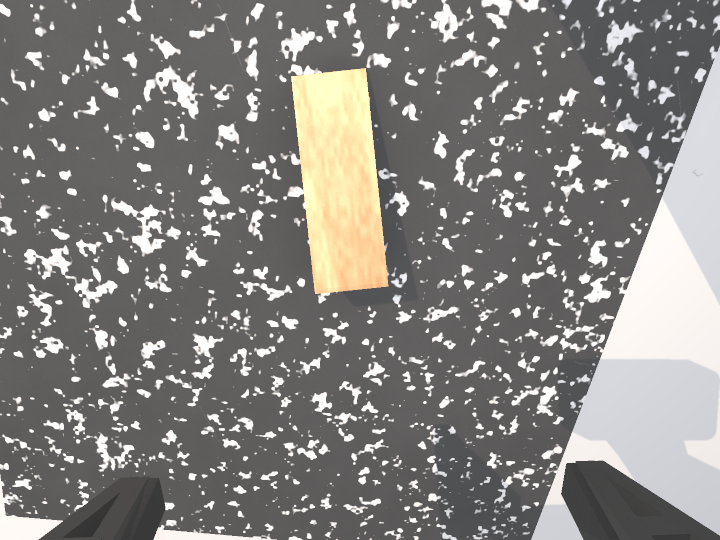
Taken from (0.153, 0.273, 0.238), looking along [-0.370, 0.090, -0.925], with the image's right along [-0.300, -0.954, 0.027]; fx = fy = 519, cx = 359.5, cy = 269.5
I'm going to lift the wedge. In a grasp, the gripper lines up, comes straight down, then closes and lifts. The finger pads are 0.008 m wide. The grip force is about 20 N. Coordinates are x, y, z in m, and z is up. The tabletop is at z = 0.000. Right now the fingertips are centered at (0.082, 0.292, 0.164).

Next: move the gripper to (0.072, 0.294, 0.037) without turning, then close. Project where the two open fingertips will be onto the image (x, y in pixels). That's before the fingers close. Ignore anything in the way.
(268, 275) and (445, 270)

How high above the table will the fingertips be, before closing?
0.037 m

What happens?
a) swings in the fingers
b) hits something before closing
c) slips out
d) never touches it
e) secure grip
d
